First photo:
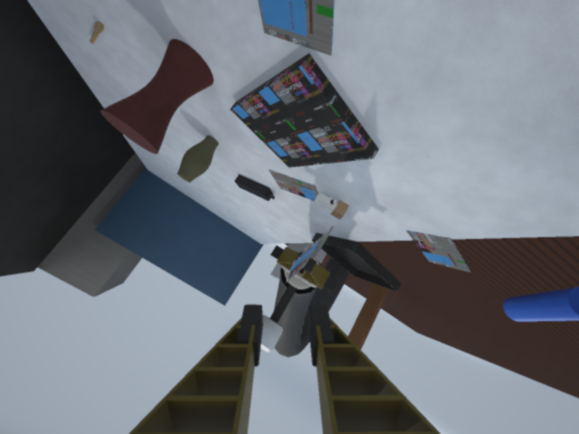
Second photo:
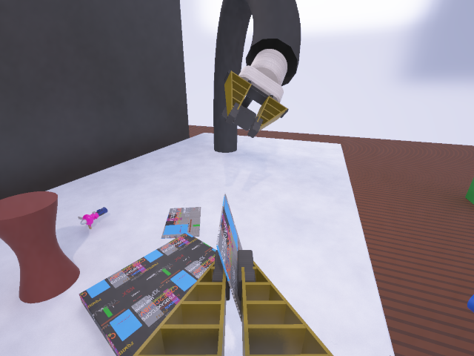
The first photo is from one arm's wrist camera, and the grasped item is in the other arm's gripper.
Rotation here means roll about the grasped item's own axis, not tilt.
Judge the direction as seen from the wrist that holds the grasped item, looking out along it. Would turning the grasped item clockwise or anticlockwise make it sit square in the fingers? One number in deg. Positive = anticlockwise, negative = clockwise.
-16
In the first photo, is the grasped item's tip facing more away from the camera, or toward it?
Toward
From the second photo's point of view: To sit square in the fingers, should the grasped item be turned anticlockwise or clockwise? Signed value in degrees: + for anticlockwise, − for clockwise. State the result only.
-16
